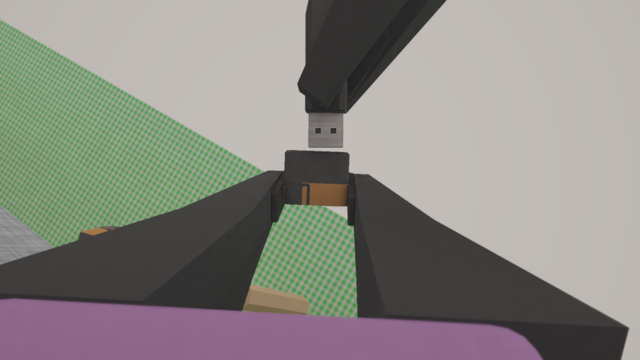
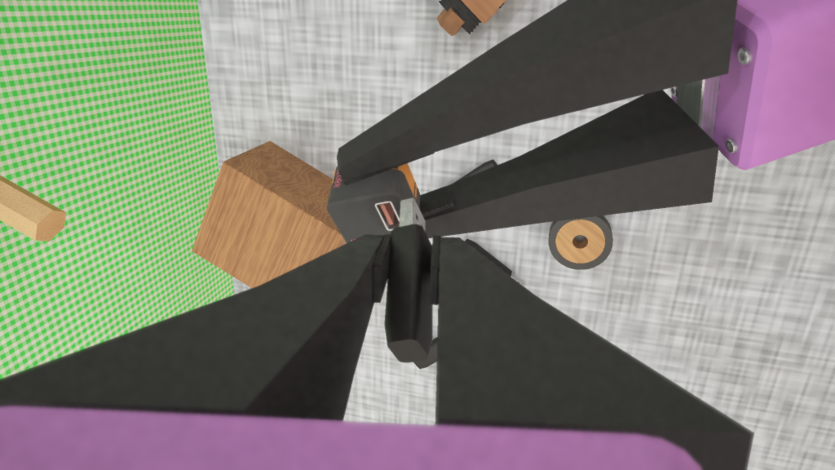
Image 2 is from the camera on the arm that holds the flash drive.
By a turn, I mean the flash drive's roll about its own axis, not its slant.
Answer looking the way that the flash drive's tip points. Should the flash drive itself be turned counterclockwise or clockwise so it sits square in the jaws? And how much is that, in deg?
Clockwise, 18.4 deg
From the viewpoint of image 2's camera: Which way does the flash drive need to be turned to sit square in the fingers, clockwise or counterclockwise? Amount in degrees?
Clockwise, 18.4 deg
